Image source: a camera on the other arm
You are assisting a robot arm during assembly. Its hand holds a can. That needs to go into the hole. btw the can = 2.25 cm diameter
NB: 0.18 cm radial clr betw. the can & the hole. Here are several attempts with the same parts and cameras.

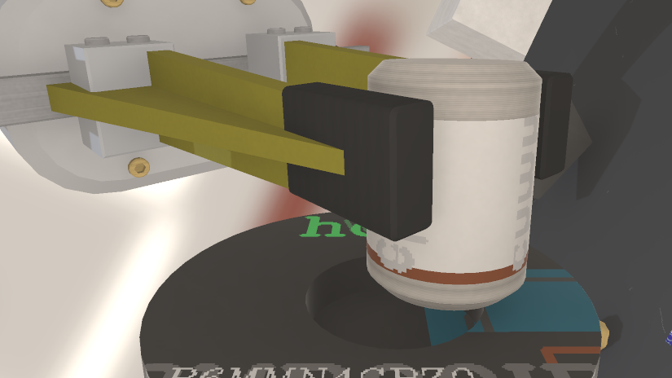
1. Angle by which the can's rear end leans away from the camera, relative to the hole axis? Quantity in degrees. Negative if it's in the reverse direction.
2
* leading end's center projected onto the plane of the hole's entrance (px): (443, 296)
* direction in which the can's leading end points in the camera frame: [-0.01, 0.97, 0.23]

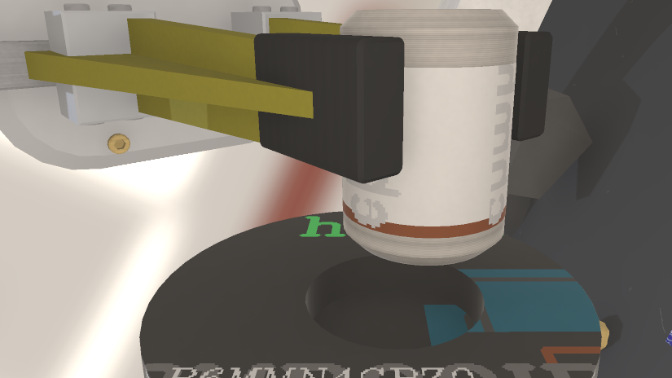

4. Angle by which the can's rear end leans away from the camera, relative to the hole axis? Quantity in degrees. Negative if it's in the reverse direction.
0
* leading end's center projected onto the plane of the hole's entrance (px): (420, 294)
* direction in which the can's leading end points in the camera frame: [0.00, 0.96, 0.26]

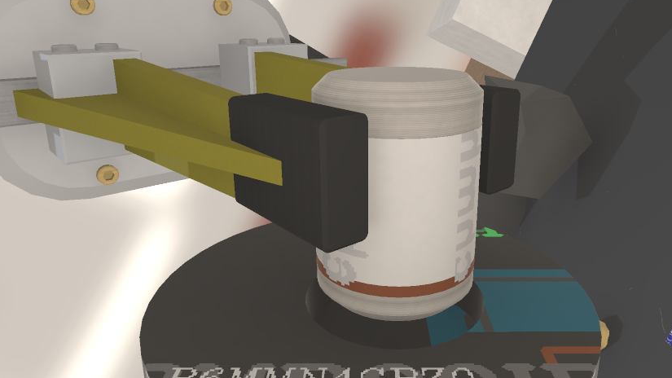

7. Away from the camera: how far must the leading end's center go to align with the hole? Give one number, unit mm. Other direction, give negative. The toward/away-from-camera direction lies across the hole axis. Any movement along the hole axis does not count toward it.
0

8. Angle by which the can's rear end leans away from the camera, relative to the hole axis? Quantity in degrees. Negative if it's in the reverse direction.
0
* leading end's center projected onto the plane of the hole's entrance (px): (394, 294)
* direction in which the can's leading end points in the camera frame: [0.00, 0.96, 0.27]

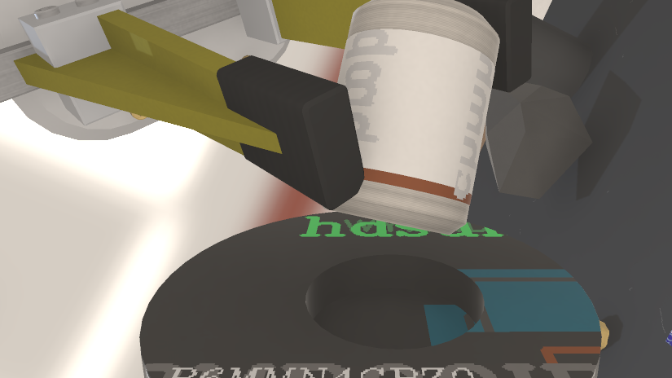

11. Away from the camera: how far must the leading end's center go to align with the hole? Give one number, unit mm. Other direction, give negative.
-2

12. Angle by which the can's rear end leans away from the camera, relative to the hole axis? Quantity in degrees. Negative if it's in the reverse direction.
22
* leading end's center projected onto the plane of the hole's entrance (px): (385, 288)
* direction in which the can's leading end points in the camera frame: [-0.20, 0.97, -0.11]

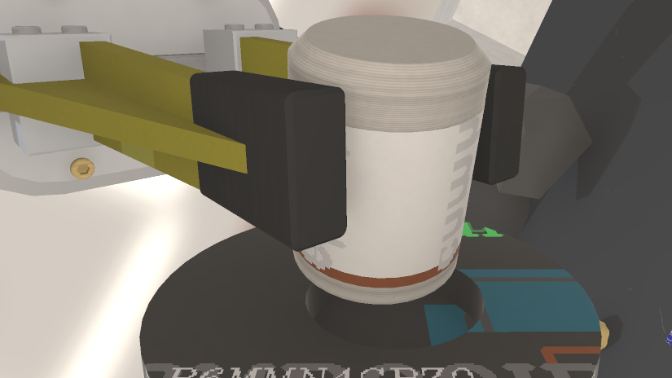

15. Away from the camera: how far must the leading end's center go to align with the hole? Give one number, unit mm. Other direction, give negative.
3

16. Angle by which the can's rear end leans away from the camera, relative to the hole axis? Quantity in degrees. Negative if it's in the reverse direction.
-14
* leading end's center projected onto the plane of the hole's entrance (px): (374, 303)
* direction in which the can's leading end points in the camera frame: [-0.05, 0.87, 0.49]

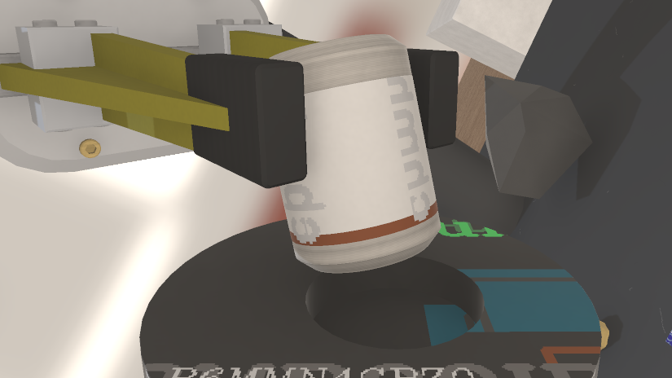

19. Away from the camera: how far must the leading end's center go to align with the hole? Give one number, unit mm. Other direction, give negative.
-4

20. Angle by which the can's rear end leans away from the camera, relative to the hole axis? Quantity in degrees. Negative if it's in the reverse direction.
10
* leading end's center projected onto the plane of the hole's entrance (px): (370, 280)
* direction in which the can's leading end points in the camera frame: [0.20, 0.98, 0.09]

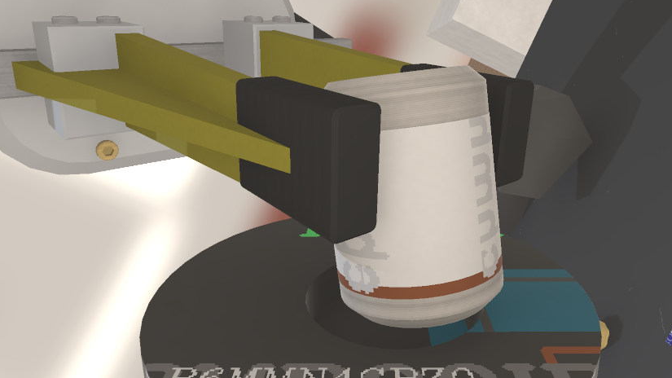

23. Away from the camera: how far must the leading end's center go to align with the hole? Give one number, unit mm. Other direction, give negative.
3

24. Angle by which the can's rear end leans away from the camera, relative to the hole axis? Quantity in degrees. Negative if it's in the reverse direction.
7
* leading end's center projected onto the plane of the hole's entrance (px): (422, 307)
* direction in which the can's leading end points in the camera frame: [0.12, 0.98, 0.14]
